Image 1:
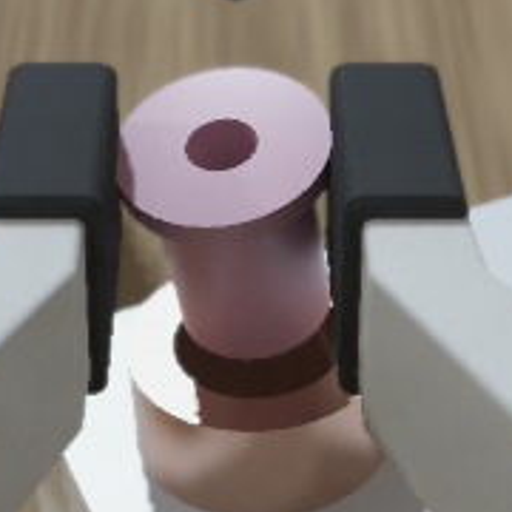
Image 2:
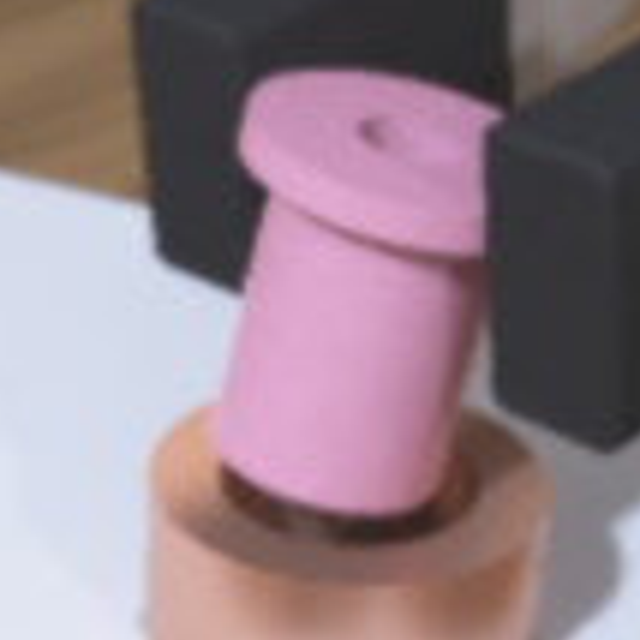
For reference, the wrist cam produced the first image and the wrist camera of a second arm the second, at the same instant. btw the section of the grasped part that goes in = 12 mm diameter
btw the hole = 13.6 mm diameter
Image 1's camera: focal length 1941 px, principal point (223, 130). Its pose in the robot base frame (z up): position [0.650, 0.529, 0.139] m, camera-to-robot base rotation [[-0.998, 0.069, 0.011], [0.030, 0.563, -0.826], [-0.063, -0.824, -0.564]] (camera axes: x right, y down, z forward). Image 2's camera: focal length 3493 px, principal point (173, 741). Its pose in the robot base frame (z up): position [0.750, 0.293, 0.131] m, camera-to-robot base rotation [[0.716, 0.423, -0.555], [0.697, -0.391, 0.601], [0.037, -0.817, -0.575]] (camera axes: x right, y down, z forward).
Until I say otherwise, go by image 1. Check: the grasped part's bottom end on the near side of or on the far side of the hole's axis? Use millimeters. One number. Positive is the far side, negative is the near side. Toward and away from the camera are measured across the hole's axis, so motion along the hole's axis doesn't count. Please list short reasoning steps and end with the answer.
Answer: Image 1: bottom at (255, 299), hole at (258, 339)
Image 2: bottom at (323, 452), hole at (348, 477)
Let g be the gap along the axis, d the offset away from image 1's camera, and s the offset to the right in image 1
s ≈ 0.0 mm
In image 1 it looks 3.2 mm out along the axis: 0.76 g + 0.65 d = 3.2
In image 2 it looks 1.2 mm out along the axis: 0.86 g - 0.39 d + 0.32 s = 1.2
Solving: g = 2.4 mm, d = 2.2 mm
Final answer: 2.2
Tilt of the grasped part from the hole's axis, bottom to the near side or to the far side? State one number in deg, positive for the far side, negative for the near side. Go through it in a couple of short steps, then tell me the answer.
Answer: Bottom at (255, 299)
10 mm back along its center line: (236, 213)
If it were straight, that would be at (248, 197)
The difference has a component of 13.2 px to the near side
At about 7.91 px/mm, that's 13.2 / 7.91 = 1.7 mm
Its rear end leans asin(1.7 / 10) = 10° that way, so its bottom points to the far side
Final answer: 10
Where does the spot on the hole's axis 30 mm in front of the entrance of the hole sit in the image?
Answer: (235, 11)
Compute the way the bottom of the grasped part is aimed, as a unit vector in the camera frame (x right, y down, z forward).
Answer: [0.15, 0.71, 0.69]
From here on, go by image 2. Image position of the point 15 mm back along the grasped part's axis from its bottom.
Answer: (398, 184)
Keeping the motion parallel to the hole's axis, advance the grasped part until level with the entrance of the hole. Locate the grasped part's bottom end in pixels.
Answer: (320, 492)
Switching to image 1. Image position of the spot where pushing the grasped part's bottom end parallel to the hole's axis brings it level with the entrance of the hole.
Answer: (257, 322)
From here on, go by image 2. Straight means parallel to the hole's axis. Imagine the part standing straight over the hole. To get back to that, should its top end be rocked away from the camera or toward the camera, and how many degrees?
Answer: Toward the camera, 4 degrees.
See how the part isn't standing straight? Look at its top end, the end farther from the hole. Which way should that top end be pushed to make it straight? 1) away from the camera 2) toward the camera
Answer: 2
